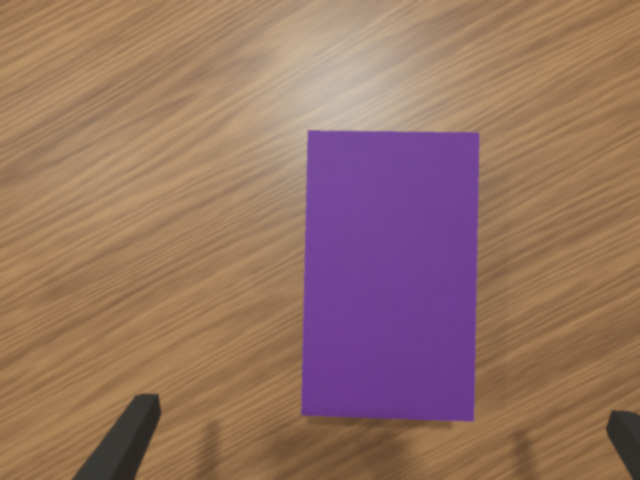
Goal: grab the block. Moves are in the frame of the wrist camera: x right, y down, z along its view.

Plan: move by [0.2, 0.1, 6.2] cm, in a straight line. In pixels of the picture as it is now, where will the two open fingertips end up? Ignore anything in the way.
[223, 347] and [511, 356]

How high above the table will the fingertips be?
1.3 cm

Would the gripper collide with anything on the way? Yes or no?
No

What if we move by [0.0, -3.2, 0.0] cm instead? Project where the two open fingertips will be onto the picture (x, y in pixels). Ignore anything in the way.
[160, 261] and [608, 273]
